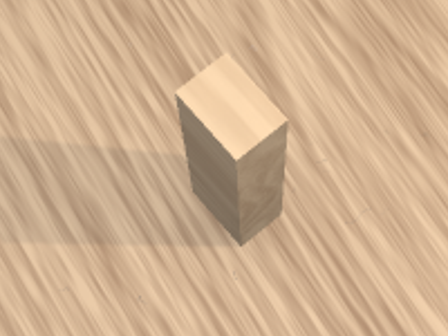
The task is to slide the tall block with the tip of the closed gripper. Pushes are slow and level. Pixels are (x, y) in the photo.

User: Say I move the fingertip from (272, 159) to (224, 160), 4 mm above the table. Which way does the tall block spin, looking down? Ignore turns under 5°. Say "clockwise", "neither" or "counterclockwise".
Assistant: counterclockwise
